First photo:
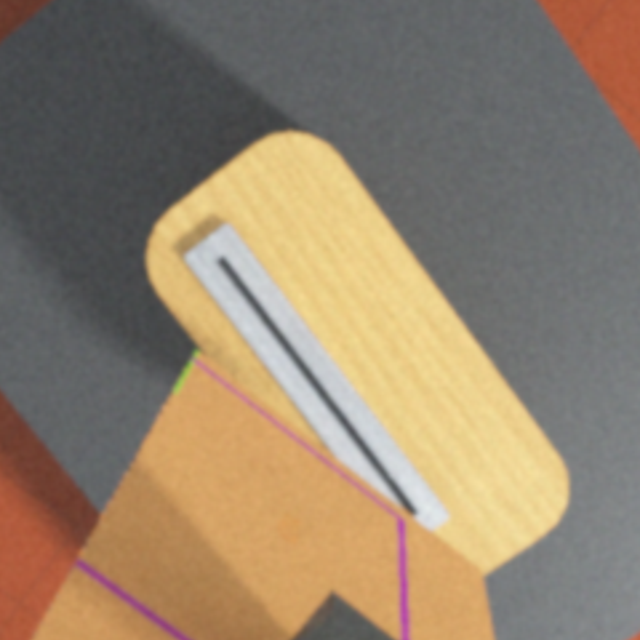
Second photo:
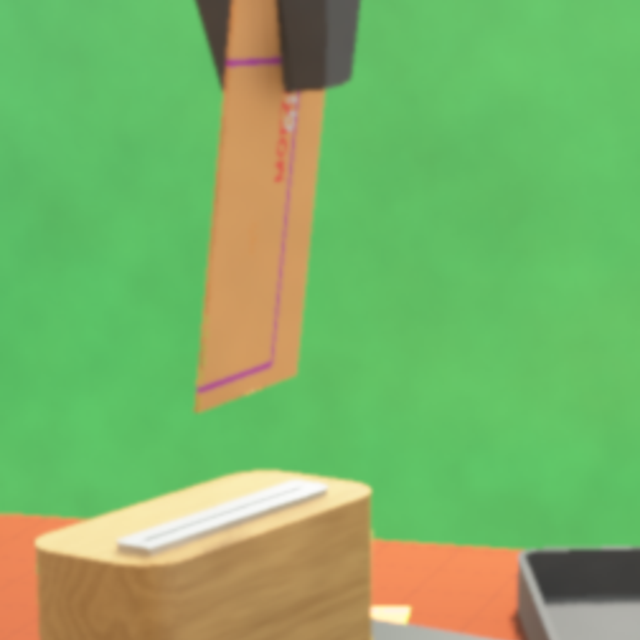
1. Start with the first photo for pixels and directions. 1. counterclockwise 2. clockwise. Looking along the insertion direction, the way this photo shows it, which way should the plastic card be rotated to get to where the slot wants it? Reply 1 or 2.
2
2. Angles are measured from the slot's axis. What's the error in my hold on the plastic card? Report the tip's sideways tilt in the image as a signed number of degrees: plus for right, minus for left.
2°
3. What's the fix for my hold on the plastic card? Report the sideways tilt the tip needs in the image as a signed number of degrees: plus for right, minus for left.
-2°
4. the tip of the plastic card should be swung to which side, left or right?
left
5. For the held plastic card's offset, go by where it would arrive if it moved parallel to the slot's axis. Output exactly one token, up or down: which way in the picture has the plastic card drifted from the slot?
down
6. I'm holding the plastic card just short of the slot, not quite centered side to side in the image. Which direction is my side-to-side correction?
Leftward.
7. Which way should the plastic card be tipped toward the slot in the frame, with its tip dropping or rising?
dropping
